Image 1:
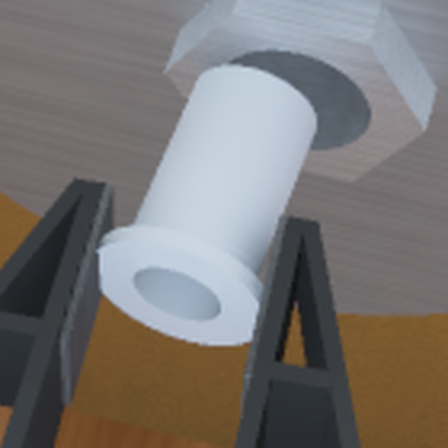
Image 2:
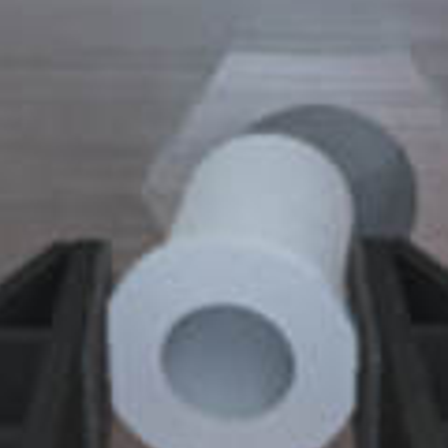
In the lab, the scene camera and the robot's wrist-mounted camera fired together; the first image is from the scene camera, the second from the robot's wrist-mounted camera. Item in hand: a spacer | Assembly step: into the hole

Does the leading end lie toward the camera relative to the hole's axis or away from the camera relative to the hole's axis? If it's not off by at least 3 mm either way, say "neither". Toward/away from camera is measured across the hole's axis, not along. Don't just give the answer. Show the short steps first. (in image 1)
Image 1: leading end at (255, 106), hole at (294, 101)
Image 2: leading end at (268, 211), hole at (316, 200)
Let g be the gap along the axis, d the offset away from image 1's camera, and s the offset to the right in image 1
s ≈ -4.2 mm
In image 1 it looks 2.0 mm out along the axis: 0.81 g + 0.59 d + 0.01 s = 2.0
In image 2 it looks 1.2 mm out along the axis: 0.4 g + 0.91 d + 0.11 s = 1.2
Solving: g = 1.8 mm, d = 1.1 mm
=> neither
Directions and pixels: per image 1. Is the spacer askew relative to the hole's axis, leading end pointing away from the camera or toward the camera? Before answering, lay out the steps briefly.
If it were straight, the spacer would be seen about 54° from end-on
It's seen about 57° from end-on
Its back end leans 57 - 54 = 3° away from the camera, so its leading end points toward the camera
=> Toward
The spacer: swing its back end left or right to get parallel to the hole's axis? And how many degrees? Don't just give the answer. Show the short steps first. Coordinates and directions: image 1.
Leading end at (255, 106)
20 mm back along its center line: (199, 241)
If it were straight, that would be at (211, 241)
The difference has a component of 12.0 px left
At about 8.72 px/mm, that's 12.0 / 8.72 = 1.4 mm
Its back end leans asin(1.4 / 20) = 4° that way, so its leading end points right
=> Right, 4°
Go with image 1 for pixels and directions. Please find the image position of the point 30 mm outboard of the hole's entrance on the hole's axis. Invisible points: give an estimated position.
(229, 308)
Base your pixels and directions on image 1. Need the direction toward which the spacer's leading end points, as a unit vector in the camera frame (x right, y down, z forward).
[0.31, -0.78, 0.54]
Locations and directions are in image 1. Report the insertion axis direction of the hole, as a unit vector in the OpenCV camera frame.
[0.24, -0.78, 0.58]
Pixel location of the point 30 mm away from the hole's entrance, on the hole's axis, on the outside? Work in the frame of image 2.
(309, 355)
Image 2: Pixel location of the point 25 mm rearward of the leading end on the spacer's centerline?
(231, 348)
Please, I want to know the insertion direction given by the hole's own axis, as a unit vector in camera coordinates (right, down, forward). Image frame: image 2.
[0.06, -0.45, 0.89]
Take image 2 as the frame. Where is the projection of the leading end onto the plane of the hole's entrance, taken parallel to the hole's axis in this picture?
(269, 203)
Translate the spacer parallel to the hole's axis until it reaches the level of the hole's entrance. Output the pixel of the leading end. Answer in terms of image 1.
(259, 95)
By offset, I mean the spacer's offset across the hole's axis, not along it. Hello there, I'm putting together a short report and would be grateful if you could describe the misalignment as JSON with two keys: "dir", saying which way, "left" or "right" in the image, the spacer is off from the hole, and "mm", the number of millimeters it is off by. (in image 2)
{"dir": "left", "mm": 4.3}
